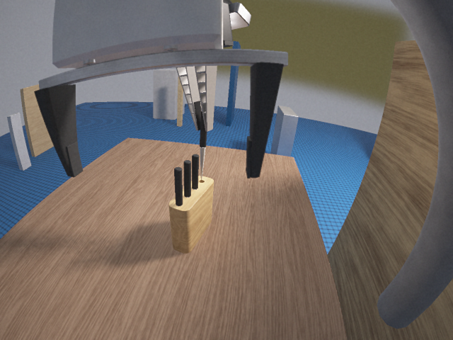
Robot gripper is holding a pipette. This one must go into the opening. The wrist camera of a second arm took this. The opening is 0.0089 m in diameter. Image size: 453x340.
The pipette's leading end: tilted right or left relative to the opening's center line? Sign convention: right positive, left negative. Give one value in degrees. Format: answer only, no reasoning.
0
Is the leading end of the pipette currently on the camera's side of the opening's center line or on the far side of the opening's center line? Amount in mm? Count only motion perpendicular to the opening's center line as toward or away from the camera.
Unclear from this view: probably between 3.0 mm to the camera's side and 10.0 mm to the far side. I'd look again from closer, or from another side.
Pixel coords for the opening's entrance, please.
(201, 181)
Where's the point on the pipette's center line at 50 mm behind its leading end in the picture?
(202, 149)
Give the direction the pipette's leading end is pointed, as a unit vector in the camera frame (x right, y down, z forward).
[-0.09, 0.88, 0.48]
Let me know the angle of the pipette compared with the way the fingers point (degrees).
11°
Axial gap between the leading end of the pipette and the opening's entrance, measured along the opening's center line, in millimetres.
2.6 mm
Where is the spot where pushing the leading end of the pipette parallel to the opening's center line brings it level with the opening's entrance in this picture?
(201, 181)
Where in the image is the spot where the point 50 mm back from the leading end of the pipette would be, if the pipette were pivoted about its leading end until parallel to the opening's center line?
(202, 149)
